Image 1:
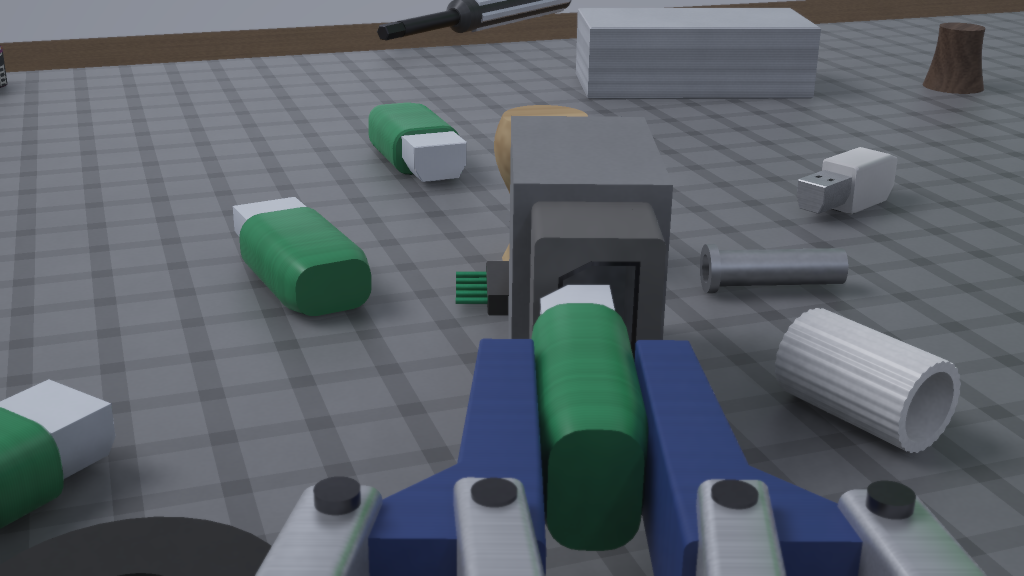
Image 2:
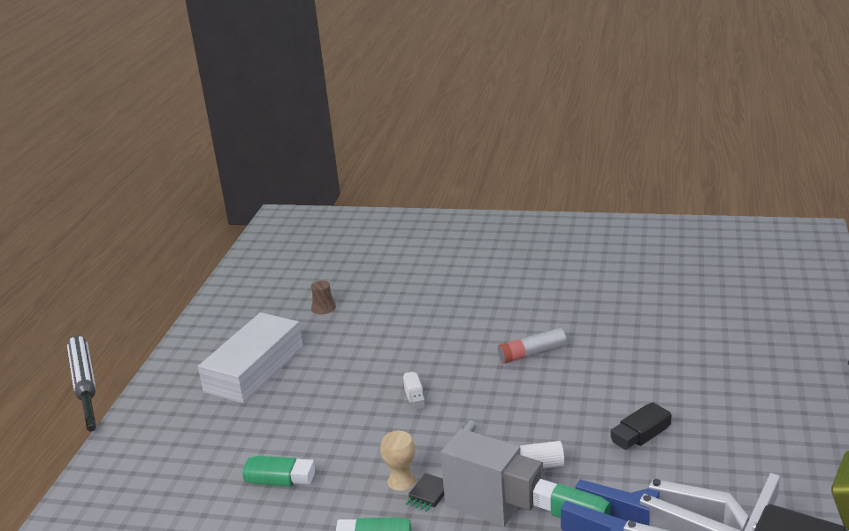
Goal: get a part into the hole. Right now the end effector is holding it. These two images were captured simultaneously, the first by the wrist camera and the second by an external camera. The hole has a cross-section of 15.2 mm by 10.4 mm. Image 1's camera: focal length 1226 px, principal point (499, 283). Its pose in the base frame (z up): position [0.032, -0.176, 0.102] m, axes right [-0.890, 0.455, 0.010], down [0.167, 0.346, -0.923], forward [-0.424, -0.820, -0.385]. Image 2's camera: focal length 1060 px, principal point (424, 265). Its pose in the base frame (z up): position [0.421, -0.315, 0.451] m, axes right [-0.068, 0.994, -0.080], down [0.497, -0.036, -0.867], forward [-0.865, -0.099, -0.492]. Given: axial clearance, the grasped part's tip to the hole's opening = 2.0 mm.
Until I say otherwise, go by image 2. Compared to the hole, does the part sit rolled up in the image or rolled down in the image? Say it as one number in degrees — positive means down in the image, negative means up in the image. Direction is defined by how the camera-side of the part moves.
0
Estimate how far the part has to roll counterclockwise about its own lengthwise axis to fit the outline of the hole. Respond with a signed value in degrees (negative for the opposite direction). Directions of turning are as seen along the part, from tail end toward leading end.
0
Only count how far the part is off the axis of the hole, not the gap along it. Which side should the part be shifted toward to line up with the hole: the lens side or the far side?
the far side
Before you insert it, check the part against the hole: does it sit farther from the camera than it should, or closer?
Closer
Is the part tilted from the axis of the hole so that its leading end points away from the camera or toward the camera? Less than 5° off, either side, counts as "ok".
ok
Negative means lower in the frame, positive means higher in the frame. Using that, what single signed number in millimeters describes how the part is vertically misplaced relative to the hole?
-3.8 mm
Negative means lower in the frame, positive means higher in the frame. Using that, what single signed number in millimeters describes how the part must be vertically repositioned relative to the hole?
+3.8 mm
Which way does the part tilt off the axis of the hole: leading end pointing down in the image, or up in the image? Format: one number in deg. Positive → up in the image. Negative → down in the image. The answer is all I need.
0
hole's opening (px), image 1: (597, 313)
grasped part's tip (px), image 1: (573, 330)
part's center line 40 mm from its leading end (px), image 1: (592, 474)
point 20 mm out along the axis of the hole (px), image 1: (608, 375)
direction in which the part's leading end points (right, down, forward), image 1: [0.00, -0.38, 0.92]
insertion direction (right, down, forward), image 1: [0.00, -0.38, 0.92]
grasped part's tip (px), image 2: (536, 493)
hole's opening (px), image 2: (536, 486)
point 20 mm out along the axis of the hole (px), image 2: (567, 496)
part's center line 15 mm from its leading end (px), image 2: (560, 501)
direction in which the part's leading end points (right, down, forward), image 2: [-0.85, -0.19, 0.48]
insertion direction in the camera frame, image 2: [-0.85, -0.19, 0.48]
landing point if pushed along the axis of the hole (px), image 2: (533, 492)
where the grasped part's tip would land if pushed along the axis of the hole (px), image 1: (572, 324)
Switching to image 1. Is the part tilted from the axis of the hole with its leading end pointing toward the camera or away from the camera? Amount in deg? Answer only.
0°
